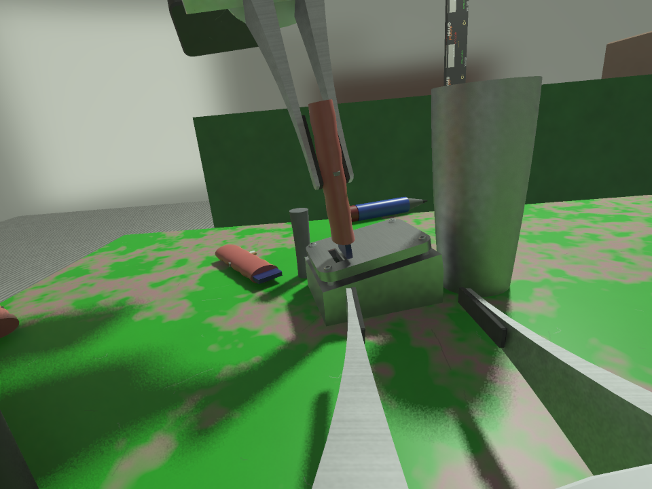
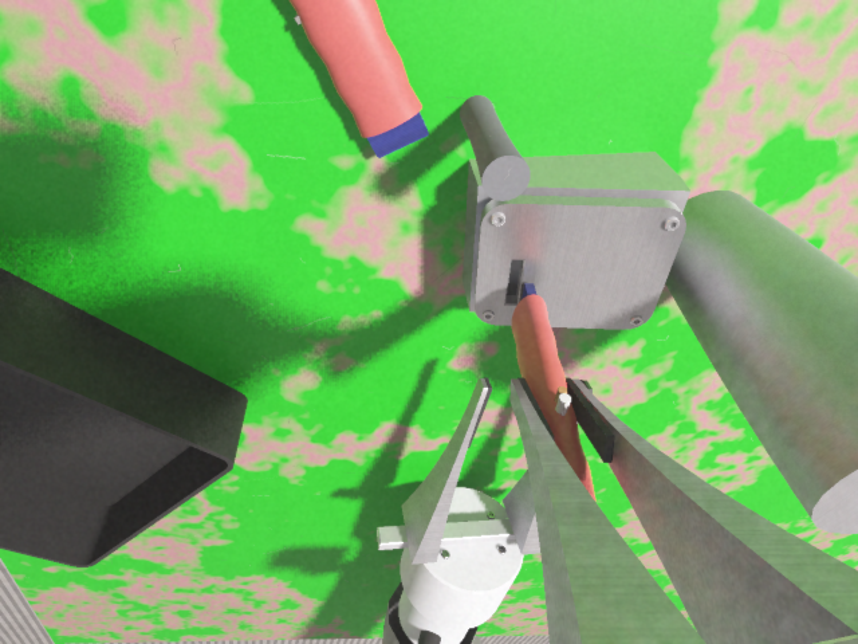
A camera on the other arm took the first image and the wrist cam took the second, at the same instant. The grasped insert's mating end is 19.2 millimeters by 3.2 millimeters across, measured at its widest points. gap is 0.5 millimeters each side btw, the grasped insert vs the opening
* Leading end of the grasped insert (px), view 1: [345, 253]
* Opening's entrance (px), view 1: [335, 255]
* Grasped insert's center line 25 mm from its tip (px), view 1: [338, 210]
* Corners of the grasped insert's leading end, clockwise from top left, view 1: [338, 248], [343, 247], [352, 257], [347, 259]
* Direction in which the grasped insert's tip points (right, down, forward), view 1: [0.17, 0.92, 0.34]
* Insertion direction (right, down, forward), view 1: [0.23, 0.91, 0.35]
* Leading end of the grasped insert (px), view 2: [525, 302]
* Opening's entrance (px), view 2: [514, 283]
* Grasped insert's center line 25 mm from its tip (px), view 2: [536, 351]
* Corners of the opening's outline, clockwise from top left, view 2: [511, 260], [523, 261], [517, 305], [505, 304]
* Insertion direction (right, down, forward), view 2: [0.05, -0.66, 0.75]
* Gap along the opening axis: 2.3 mm
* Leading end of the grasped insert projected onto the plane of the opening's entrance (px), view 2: [524, 298]
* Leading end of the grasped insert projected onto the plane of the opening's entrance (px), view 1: [346, 256]
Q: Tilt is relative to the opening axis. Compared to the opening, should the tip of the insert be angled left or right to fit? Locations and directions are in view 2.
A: Right.
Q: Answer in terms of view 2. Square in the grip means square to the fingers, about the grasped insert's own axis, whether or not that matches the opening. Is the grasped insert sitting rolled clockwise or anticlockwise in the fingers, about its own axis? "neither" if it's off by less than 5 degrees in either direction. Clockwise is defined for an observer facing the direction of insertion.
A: neither
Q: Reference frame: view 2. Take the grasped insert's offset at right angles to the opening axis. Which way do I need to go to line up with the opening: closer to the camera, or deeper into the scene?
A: Closer to the camera.
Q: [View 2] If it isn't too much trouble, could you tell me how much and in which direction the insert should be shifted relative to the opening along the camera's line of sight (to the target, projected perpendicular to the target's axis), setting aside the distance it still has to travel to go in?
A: 7.8 mm toward the camera
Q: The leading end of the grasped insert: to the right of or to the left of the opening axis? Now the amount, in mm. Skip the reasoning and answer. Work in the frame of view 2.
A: 3.0 mm right
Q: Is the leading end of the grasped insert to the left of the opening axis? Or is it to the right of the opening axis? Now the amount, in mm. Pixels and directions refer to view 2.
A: 3.0 mm right
